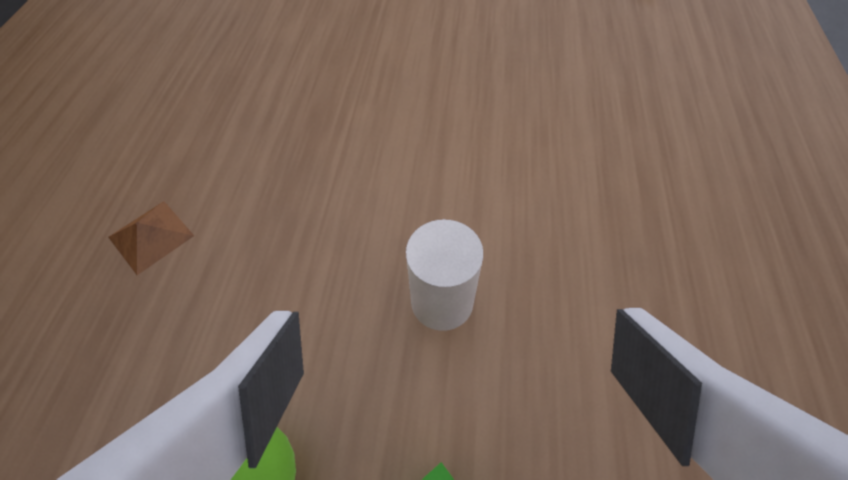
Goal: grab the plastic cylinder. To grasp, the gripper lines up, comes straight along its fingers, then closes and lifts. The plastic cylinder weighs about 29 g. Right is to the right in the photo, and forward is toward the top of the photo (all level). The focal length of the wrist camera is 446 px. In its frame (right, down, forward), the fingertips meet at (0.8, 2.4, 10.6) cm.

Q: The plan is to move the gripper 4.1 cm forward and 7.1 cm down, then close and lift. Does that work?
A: Yes

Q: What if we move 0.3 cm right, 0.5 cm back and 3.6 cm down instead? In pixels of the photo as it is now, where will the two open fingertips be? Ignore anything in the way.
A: (338, 397) and (583, 395)

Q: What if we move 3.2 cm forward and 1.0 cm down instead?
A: (325, 248) and (577, 245)
